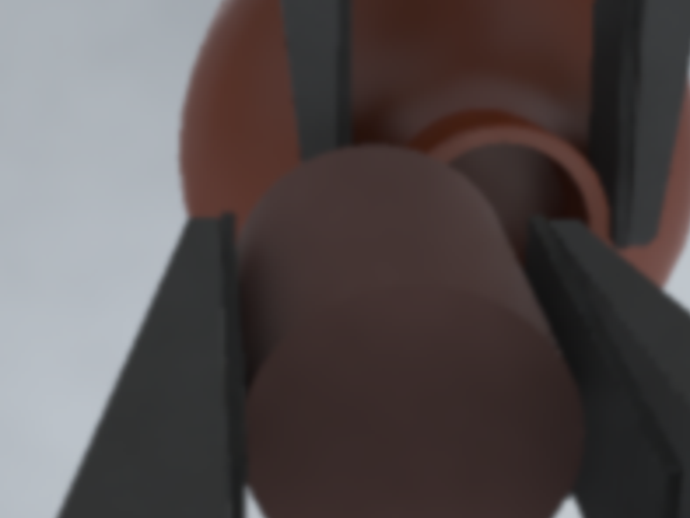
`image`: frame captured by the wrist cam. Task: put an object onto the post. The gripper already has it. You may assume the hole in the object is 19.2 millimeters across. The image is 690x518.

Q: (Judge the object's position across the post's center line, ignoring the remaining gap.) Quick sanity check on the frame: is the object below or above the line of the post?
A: Below

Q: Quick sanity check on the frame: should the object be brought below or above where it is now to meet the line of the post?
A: Above

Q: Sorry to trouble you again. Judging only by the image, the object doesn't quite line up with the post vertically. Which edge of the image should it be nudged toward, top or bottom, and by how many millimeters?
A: Top, 3.8 mm

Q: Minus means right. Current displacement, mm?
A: 12.0 mm

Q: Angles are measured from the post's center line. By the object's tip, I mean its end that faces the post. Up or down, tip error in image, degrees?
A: Up 12°
